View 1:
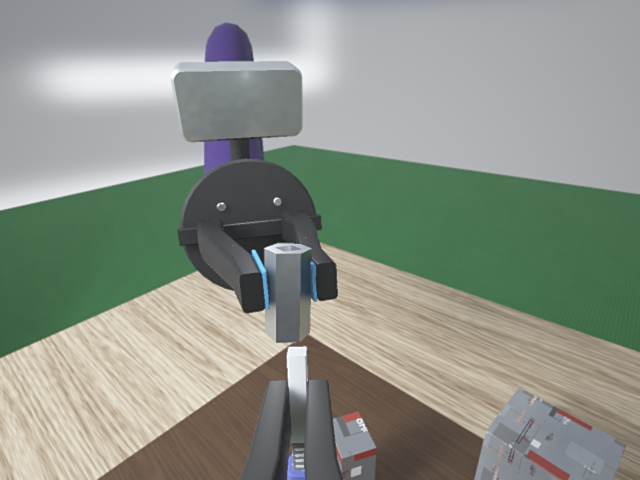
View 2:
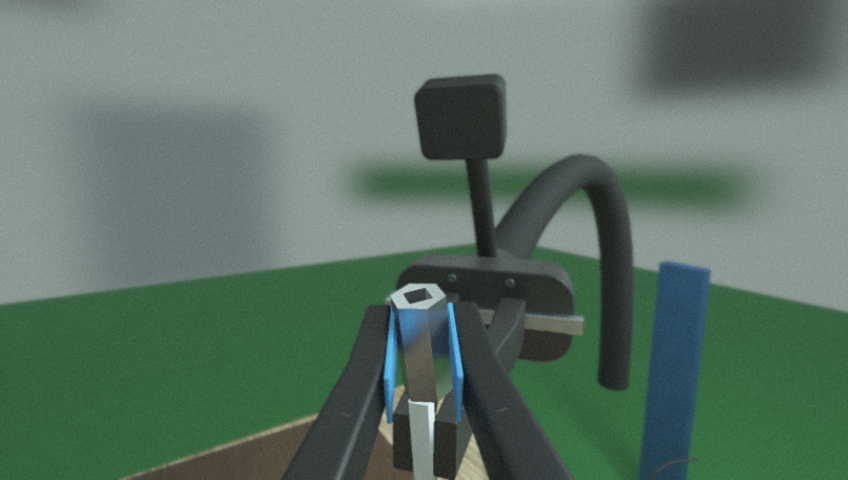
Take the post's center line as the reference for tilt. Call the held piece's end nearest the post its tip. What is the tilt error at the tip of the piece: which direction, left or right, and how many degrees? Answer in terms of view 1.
Left, 3°

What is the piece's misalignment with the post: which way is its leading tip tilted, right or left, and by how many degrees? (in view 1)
Left, 3 degrees

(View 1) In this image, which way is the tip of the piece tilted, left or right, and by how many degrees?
Left, 3 degrees

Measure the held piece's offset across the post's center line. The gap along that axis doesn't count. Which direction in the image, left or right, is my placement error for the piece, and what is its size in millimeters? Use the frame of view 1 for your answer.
Left, 2.9 mm

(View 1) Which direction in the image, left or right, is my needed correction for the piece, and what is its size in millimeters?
Right, 2.9 mm

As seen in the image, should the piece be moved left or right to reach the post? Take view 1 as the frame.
Right

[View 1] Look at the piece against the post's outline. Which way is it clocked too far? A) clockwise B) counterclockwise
B

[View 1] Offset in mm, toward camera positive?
-2.0 mm

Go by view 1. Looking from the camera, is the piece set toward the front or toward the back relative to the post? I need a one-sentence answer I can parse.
It is set toward the back.
